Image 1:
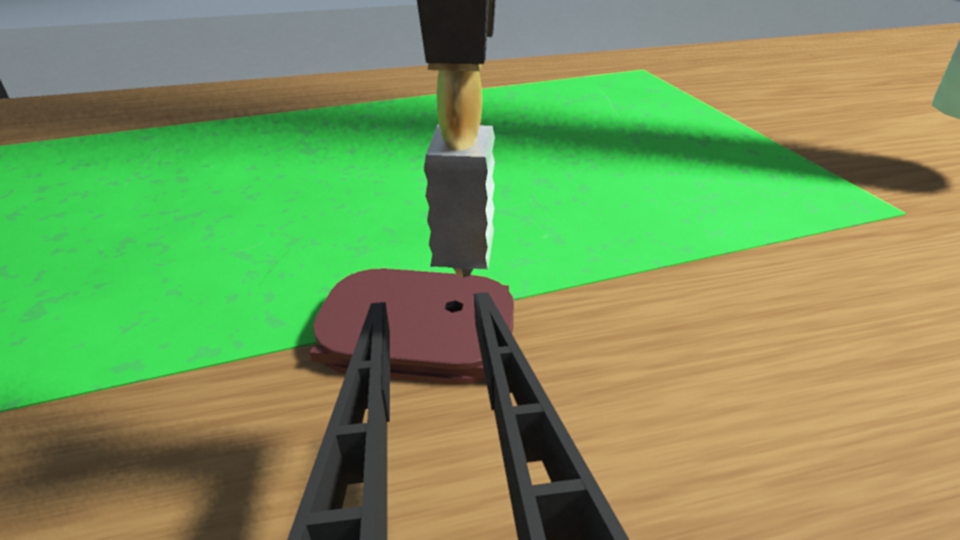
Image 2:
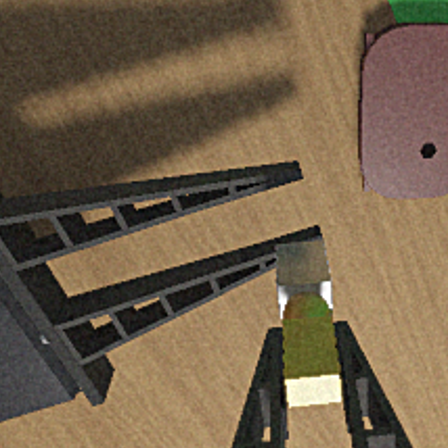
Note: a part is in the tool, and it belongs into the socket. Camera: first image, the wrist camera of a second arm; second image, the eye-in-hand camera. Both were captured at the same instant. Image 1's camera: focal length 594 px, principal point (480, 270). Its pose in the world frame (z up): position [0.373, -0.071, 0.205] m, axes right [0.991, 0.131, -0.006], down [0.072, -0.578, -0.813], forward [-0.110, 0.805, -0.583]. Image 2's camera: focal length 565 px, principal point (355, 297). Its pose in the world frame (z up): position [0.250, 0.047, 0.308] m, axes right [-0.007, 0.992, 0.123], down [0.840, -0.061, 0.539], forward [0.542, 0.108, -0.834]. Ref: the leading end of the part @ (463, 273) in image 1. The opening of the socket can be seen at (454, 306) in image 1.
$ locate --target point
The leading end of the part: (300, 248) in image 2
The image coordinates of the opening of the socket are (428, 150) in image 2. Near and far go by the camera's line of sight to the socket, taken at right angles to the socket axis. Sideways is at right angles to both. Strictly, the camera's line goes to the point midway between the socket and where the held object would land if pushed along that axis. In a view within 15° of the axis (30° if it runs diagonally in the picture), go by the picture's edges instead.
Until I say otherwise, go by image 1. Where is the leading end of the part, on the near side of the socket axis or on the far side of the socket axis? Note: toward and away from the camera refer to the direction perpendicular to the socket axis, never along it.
Near side
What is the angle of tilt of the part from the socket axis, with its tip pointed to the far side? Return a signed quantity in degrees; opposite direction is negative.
0
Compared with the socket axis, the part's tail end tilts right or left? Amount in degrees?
0 deg
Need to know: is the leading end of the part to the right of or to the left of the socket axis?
Right
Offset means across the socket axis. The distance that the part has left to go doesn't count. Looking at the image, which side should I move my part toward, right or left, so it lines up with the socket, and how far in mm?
Left, 3.5 mm
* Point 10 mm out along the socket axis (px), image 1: (453, 287)
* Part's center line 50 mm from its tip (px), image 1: (458, 78)
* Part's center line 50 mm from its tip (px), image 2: (307, 324)
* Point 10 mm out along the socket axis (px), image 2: (433, 157)
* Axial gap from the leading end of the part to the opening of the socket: 64.0 mm
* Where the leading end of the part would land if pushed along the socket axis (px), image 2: (294, 186)
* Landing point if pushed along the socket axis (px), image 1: (468, 435)
